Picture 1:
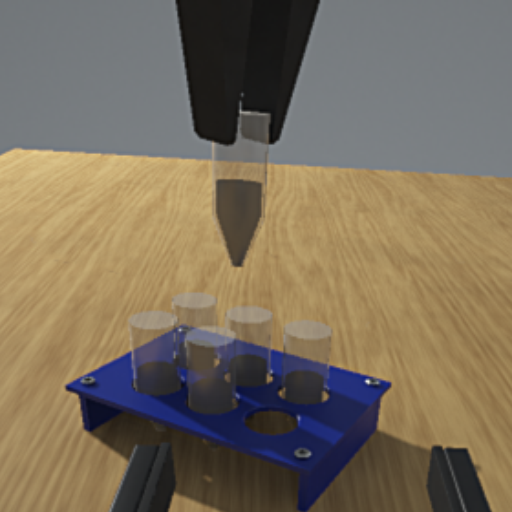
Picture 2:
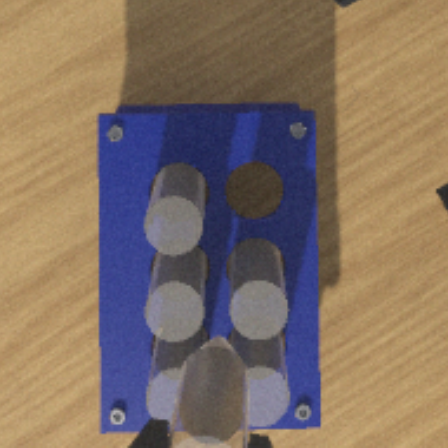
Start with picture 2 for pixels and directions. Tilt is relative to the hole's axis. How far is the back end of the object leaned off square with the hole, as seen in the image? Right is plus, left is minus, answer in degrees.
-3°
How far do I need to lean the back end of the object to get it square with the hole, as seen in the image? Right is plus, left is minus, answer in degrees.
3°
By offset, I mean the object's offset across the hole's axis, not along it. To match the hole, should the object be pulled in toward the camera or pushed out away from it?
Pulled in
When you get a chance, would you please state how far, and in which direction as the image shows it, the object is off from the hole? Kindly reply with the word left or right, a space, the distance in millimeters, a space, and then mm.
left 11.1 mm
